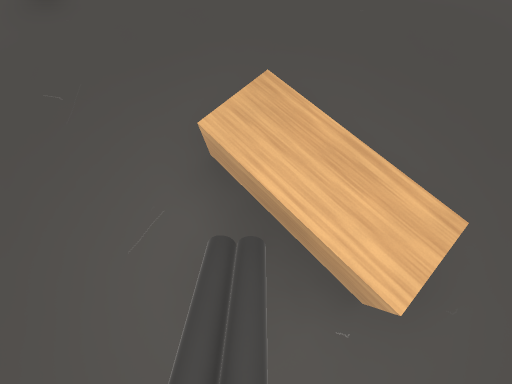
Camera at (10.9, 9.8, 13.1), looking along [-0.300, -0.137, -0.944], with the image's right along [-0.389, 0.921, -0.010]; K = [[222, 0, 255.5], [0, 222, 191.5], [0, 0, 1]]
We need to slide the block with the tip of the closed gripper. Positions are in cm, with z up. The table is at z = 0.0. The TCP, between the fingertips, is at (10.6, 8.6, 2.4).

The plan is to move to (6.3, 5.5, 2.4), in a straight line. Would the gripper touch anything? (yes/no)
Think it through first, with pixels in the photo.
Path of the gripper's tip: (237, 254) to (217, 155)
Height above the table: 2.4 cm to 2.4 cm
After 3.6 cm, a finger hits the block at (245, 169).
Answer: yes

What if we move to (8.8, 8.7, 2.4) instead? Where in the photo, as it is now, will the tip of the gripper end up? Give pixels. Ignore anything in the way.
(254, 219)
